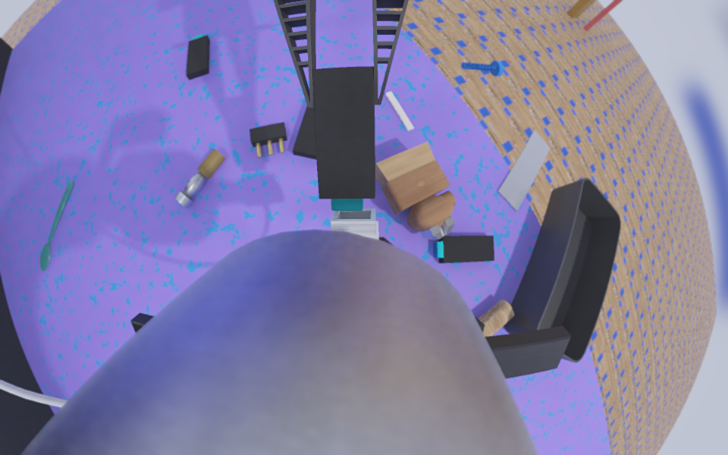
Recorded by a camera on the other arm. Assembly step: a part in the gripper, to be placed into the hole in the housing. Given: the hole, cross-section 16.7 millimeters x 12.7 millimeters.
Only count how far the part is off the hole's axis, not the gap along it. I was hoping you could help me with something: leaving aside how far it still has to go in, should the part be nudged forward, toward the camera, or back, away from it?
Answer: forward
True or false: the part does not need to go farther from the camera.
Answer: True
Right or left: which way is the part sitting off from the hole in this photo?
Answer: left
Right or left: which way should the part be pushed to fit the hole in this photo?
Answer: It should be pushed to the right.
